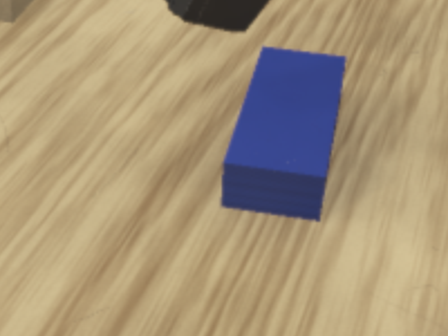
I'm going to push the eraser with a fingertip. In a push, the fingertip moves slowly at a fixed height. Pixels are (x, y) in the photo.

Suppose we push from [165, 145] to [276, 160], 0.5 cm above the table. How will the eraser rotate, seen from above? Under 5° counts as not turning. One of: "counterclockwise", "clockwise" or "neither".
counterclockwise
